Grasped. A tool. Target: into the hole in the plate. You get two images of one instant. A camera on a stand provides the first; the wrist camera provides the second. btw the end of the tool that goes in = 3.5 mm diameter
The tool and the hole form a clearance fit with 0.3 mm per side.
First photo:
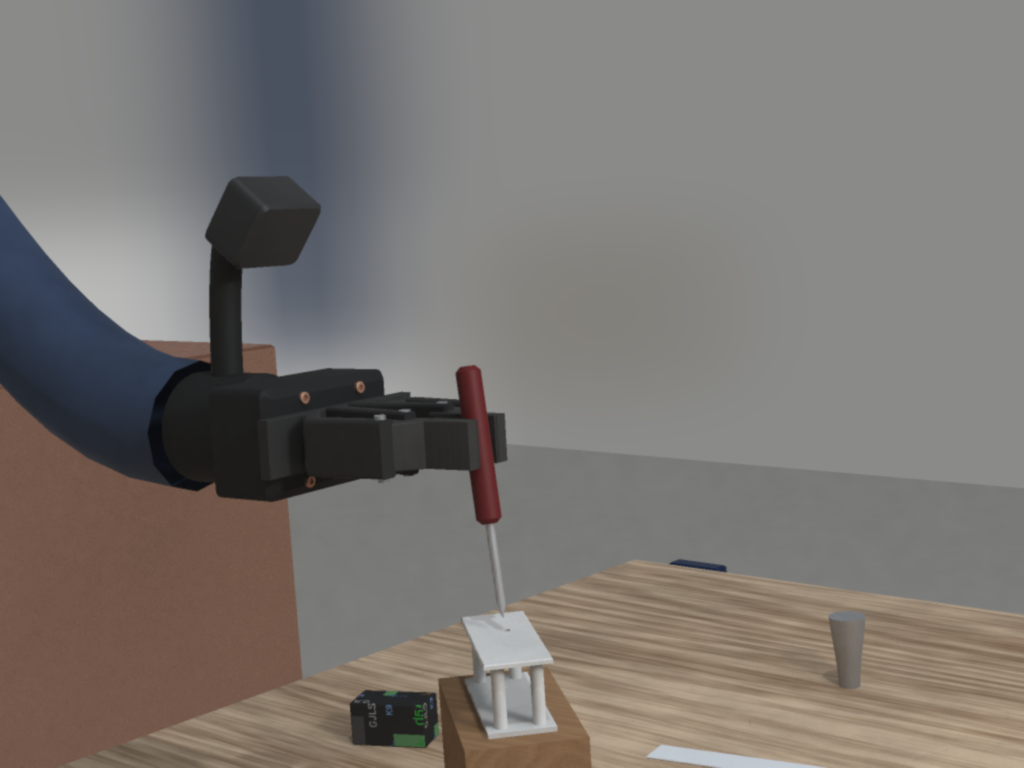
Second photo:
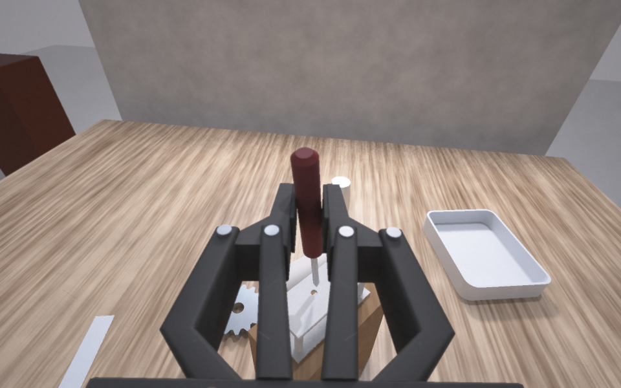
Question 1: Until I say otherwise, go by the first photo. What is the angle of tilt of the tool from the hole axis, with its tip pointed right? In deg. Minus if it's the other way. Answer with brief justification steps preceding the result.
Tip at (503, 617)
50 mm back along its center line: (484, 488)
If it were straight, that would be at (494, 490)
The difference has a component of 9.7 px left
At about 2.61 px/mm, that's 9.7 / 2.61 = 3.7 mm
Its rear end leans asin(3.7 / 50) = 4° that way, so its tip points right
Final answer: 4
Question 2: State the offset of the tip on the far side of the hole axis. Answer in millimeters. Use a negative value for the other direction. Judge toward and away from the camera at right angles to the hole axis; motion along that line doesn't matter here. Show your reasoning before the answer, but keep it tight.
The first photo: tip at (503, 617), hole at (505, 630)
The second photo: tip at (316, 286), hole at (314, 292)
Let g be the gap along the axis, d the offset away from the first photo's camera, and s the offset to the right in the first photo
s ≈ -0.5 mm
In the first photo it looks 4.8 mm out along the axis: 0.96 g + 0.28 d = 4.8
In the second photo it looks 1.2 mm across the axis (right is positive): -0.76 d - 0.64 s = 1.2
Solving: g = 5.3 mm, d = -1.2 mm
Final answer: -1.2
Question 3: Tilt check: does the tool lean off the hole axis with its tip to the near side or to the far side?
near side
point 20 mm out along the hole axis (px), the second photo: (315, 270)
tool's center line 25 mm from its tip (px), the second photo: (314, 264)
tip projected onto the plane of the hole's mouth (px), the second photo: (316, 292)
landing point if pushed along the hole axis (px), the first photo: (503, 631)
